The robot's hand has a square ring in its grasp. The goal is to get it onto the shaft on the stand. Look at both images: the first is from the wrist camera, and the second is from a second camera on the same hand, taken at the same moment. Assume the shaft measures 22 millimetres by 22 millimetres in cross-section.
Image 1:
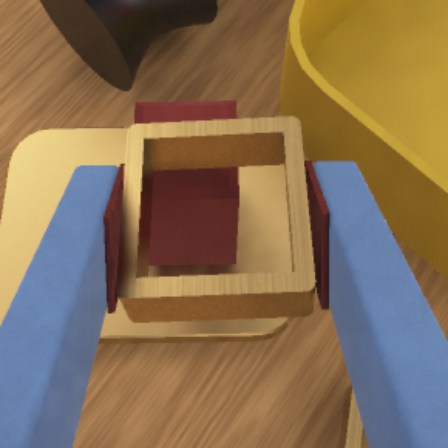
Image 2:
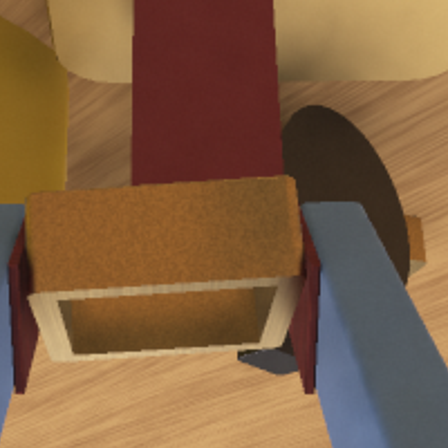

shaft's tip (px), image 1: (184, 144)
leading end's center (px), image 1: (219, 230)
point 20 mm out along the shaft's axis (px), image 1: (180, 99)
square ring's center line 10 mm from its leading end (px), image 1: (215, 207)
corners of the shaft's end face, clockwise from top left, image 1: (143, 106), (227, 104), (229, 185), (139, 187)
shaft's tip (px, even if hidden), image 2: (205, 258)
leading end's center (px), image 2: (160, 231)
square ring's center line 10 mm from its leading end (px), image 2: (165, 304)
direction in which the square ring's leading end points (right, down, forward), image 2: [-0.06, -0.93, 0.36]
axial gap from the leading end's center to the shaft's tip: 5.3 mm
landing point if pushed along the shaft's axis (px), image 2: (159, 196)
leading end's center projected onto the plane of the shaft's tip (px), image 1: (219, 239)
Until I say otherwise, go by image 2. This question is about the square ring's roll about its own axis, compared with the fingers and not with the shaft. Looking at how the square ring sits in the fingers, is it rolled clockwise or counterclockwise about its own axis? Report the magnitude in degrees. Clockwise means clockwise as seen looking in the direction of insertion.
0°
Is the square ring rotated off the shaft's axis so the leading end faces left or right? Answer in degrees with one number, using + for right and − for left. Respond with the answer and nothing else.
-4
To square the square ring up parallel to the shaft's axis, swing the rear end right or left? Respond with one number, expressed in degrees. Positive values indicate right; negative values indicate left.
-4
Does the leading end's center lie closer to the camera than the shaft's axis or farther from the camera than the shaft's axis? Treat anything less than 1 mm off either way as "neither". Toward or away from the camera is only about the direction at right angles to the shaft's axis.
closer
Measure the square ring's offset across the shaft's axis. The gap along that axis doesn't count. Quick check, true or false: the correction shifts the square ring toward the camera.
False
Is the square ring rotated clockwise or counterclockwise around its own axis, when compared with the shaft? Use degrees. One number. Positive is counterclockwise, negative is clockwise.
0
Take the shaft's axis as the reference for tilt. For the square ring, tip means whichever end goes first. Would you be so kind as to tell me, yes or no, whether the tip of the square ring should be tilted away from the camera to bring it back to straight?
Yes
